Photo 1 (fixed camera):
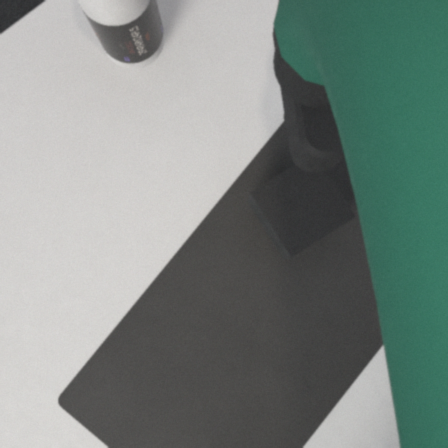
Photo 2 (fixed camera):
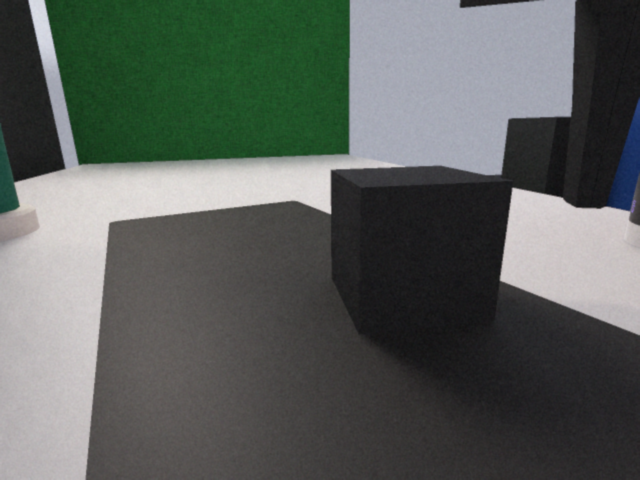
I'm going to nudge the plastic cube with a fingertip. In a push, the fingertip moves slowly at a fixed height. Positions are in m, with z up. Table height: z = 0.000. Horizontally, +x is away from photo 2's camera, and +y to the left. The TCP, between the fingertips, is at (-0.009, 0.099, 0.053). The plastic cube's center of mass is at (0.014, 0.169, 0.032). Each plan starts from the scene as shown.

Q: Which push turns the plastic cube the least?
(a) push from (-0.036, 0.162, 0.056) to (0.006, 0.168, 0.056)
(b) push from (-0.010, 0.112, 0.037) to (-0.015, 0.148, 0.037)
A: (a)

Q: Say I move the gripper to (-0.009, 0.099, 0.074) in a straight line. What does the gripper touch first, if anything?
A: Nothing

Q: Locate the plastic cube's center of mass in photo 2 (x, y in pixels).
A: (405, 238)

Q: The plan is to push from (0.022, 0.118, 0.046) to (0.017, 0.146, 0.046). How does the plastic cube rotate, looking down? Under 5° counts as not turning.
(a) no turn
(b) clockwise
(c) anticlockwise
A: a

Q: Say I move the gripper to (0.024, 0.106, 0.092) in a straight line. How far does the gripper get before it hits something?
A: All the way

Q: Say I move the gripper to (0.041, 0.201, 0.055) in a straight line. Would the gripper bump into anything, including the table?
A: Yes.

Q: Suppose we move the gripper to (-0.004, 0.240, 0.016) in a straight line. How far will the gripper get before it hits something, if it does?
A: About 0.027 m

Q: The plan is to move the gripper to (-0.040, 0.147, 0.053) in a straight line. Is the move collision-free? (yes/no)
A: yes
